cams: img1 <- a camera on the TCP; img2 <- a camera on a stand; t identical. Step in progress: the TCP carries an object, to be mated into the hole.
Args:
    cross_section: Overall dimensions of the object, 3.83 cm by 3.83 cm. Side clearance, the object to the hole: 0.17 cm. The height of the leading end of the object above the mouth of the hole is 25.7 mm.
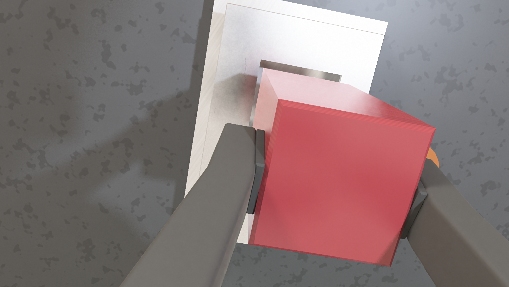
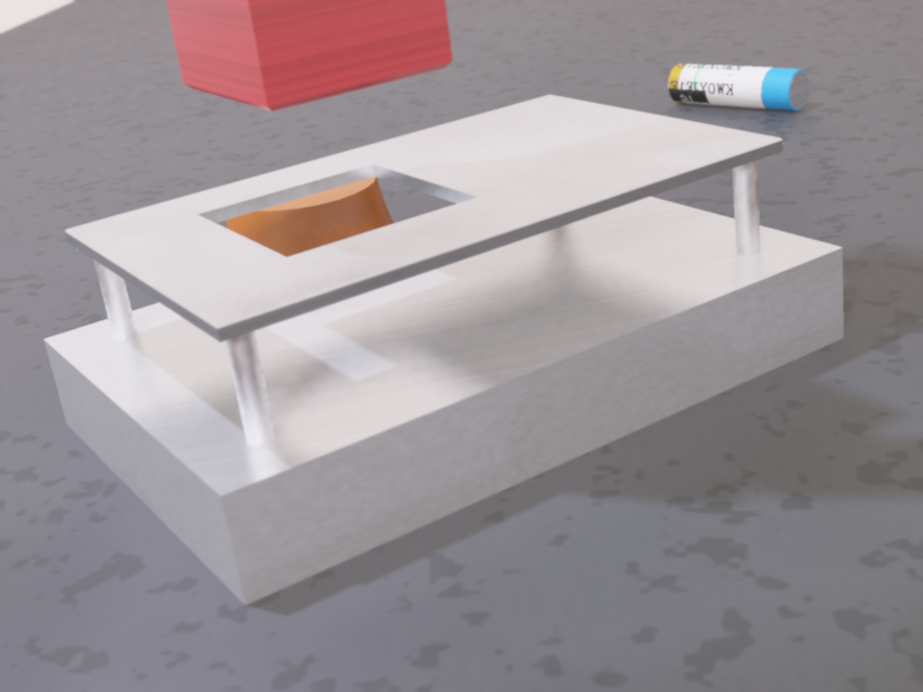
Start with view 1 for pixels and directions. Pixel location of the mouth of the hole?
(293, 107)

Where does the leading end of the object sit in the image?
(297, 118)

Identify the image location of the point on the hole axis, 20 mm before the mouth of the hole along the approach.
(298, 115)

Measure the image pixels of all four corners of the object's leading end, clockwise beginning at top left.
(265, 70), (345, 86), (326, 162), (250, 149)

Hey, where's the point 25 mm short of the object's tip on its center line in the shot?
(305, 132)

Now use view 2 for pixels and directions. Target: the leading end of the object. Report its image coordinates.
(315, 78)

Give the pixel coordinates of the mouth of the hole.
(334, 205)

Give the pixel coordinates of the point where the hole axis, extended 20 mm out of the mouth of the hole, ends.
(317, 107)

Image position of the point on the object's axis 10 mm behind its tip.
(307, 25)

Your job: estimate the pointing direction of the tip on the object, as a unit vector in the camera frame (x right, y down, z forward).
[0.12, 0.91, 0.39]

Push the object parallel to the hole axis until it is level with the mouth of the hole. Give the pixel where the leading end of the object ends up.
(337, 206)

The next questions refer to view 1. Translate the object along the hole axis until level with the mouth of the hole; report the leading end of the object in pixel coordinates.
(290, 107)

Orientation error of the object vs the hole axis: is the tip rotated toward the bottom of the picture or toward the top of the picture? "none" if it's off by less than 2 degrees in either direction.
none

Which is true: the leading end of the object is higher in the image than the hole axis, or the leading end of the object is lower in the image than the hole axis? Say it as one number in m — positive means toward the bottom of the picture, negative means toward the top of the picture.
-0.0001

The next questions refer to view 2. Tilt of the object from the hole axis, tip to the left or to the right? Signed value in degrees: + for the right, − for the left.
0

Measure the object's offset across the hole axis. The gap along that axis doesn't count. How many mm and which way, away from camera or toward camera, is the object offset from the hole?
1.1 mm toward the camera.

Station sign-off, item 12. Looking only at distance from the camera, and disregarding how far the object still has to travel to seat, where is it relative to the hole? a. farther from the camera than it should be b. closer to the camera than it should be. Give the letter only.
b
